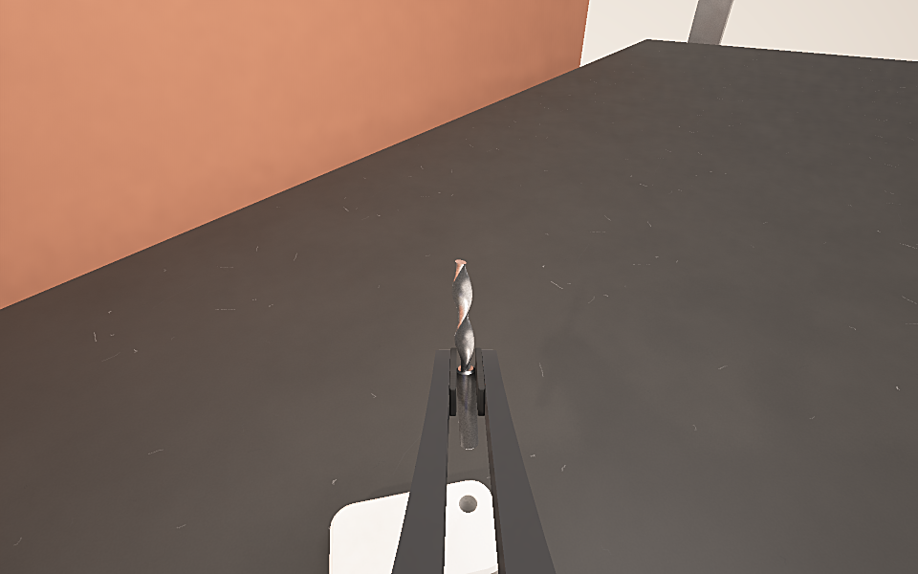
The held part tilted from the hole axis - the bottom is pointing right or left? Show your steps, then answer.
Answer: Bottom at [469, 444]
50 mm back along its center line: [462, 296]
If it were straight, that would be at [471, 326]
The difference has a component of 10.9 px left
At about 3.68 px/mm, that's 10.9 / 3.68 = 3.0 mm
Its rear end leans asin(3.0 / 50) = 3° that way, so its bottom points right
Answer: right

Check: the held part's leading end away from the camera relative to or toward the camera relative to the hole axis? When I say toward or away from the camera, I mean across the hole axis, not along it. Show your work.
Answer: Bottom at [469, 444], hole at [468, 503]
Gap along the axis ≈ 41.8 mm
Pushed straight in, it lands at [467, 512]
Its miss has a component of 8.9 px toward the camera
Scale that way ≈ 2.6 px/mm
Offset = 8.9 / 2.6 = 3.4 mm
Answer: toward

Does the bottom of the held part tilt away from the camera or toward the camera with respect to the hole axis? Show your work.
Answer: Bottom at [469, 444]
50 mm back along its center line: [462, 296]
If it were straight, that would be at [471, 326]
The difference has a component of 37.9 px away from the camera
At about 2.32 px/mm, that's 37.9 / 2.32 = 16.3 mm
Its rear end leans asin(16.3 / 50) = 19° that way, so its bottom points toward the camera
Answer: toward
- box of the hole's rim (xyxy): [459, 494, 477, 512]
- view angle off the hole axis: 29 degrees
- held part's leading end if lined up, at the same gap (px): [469, 435]
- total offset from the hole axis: 3.4 mm
